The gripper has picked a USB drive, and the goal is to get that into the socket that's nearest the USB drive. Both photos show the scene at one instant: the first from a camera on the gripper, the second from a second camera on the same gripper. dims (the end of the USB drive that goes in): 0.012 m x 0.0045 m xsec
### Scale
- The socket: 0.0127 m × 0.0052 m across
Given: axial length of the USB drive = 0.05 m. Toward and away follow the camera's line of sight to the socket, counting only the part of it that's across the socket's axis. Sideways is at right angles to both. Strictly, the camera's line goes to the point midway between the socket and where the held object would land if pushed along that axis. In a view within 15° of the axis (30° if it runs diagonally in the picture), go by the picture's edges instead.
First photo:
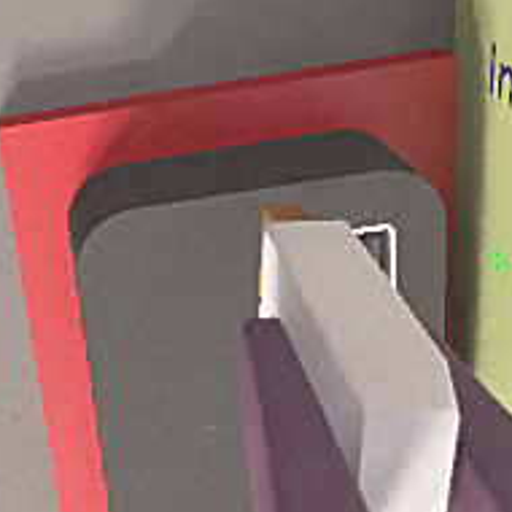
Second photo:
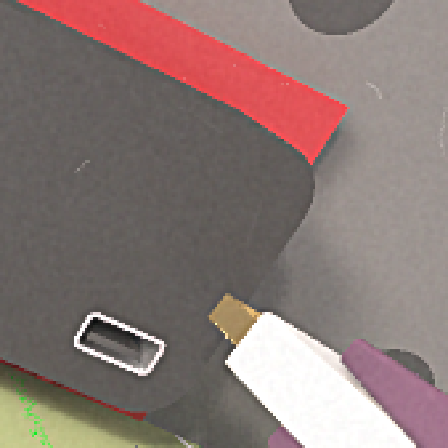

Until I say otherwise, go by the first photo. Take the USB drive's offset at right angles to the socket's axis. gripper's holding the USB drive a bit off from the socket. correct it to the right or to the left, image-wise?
to the right

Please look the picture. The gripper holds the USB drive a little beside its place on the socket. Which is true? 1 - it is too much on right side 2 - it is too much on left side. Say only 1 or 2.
2

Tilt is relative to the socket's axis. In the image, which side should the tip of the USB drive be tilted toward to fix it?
Left

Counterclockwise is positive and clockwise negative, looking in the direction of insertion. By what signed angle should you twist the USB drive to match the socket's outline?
+6°

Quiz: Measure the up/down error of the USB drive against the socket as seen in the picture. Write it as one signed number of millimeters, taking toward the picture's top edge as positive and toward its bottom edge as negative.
+8 mm
